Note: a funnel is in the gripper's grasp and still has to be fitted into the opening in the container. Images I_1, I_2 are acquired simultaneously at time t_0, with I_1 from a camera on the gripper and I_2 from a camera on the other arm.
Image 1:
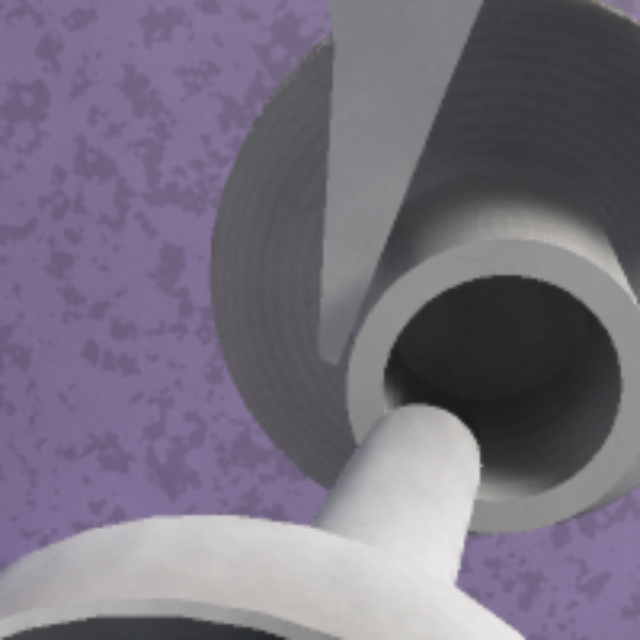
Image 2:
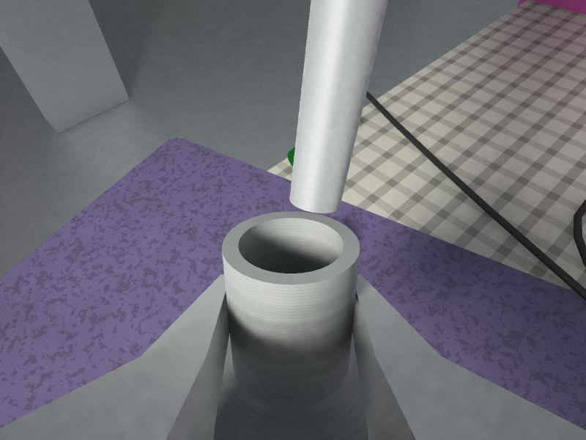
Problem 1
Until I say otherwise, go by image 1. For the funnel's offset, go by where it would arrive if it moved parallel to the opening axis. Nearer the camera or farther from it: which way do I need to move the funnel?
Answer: Nearer the camera.

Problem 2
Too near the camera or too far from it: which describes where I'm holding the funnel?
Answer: Too far from it.

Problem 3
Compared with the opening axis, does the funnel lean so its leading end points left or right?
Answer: Right
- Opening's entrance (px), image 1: (500, 390)
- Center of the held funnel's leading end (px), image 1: (419, 462)
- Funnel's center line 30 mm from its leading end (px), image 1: (361, 601)
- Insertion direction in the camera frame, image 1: [0.13, -0.39, 0.91]
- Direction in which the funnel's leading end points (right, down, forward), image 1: [0.27, -0.38, 0.88]
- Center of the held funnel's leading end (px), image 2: (314, 202)
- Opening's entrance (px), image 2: (290, 242)
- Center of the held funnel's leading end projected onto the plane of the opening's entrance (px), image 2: (314, 225)
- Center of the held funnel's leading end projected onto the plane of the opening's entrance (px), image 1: (419, 442)

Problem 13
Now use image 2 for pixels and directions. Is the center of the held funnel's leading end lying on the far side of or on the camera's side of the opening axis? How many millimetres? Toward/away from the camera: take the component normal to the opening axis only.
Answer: Far side, 7.0 mm
